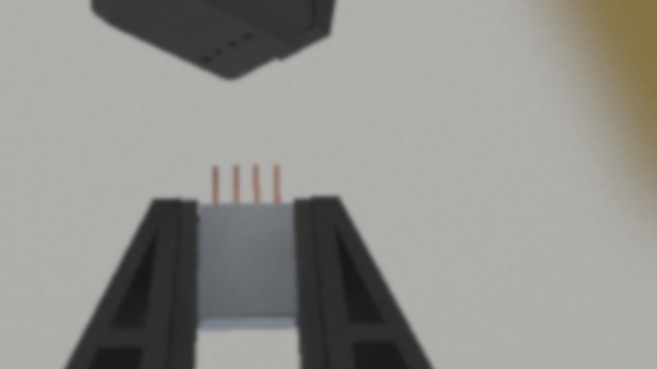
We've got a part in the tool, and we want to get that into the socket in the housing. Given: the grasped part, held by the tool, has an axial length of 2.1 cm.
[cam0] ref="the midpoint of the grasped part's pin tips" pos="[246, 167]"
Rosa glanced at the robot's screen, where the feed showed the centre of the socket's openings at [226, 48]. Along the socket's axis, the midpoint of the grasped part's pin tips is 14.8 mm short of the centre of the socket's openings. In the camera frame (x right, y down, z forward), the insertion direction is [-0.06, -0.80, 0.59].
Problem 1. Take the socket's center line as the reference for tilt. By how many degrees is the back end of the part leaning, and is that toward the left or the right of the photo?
2°, toward the left.
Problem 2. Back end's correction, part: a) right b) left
a
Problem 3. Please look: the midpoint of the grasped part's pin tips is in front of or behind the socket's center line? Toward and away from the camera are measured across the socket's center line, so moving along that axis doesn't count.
Behind
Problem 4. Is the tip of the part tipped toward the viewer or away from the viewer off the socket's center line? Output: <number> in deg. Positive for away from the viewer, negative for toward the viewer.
8
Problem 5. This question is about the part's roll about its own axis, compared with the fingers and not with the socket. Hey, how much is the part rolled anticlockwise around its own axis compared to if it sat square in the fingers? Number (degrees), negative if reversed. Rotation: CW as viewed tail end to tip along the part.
0
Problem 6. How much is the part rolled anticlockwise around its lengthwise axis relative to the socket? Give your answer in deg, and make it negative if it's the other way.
-44
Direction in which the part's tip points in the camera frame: [-0.03, -0.71, 0.70]
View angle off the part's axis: 57°
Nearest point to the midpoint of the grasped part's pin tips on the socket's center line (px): [230, 152]
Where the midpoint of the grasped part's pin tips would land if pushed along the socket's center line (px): [241, 65]
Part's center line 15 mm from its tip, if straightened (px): [250, 284]
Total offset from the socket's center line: 4.8 mm
